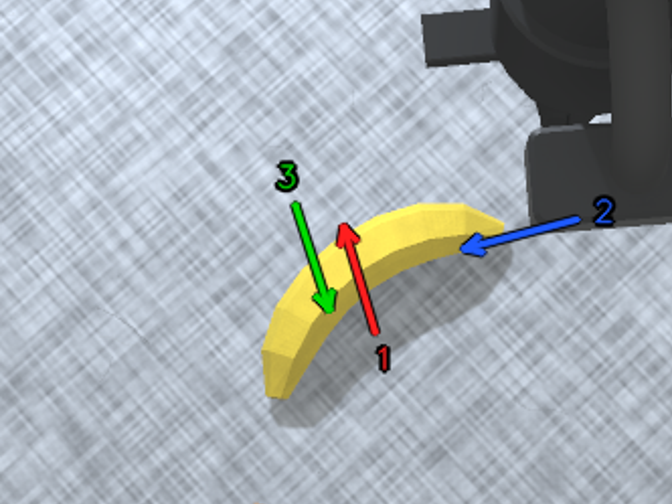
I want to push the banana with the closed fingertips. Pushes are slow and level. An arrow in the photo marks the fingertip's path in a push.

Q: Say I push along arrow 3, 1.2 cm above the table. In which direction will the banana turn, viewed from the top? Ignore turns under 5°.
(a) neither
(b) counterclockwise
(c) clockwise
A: b

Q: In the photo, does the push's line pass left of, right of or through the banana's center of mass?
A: Left of it

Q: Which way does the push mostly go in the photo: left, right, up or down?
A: down

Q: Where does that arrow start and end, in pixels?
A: From [295, 204] to [329, 309]
